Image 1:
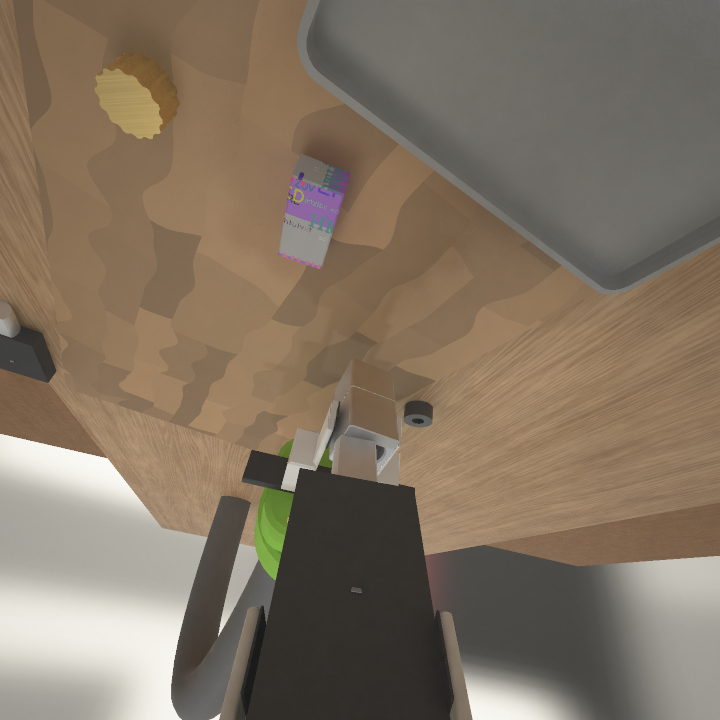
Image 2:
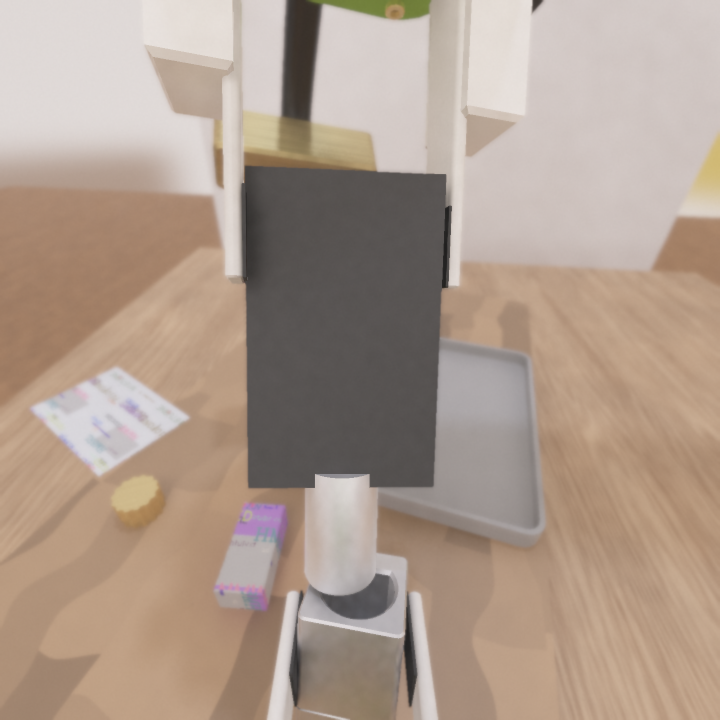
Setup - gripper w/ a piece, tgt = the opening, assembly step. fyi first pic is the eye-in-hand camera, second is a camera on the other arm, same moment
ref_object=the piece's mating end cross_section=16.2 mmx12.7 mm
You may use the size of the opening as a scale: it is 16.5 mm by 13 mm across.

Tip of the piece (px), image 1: (355, 446)
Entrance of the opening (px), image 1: (363, 451)
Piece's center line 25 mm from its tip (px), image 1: (353, 497)
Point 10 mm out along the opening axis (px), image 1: (363, 471)
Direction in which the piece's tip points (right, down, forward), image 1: [0.01, -0.45, 0.89]
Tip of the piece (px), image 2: (340, 571)
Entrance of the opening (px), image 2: (358, 583)
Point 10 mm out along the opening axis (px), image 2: (360, 545)
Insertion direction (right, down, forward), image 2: [-0.06, 0.97, 0.23]
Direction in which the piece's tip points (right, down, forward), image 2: [-0.02, 0.99, 0.10]
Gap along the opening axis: 0.9 mm
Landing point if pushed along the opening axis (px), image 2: (340, 574)
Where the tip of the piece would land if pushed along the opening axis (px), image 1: (355, 445)
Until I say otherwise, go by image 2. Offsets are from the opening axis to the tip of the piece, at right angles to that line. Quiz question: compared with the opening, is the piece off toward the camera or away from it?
Away from it
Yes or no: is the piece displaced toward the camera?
No
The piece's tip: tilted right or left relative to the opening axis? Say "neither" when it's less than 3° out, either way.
neither
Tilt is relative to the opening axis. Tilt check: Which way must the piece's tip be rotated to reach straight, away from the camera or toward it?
The tip must be rotated 7° away from the camera.
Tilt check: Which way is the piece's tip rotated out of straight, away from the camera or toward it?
The tip is rotated 7° toward the camera.
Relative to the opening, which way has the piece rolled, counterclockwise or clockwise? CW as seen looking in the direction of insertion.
Counterclockwise
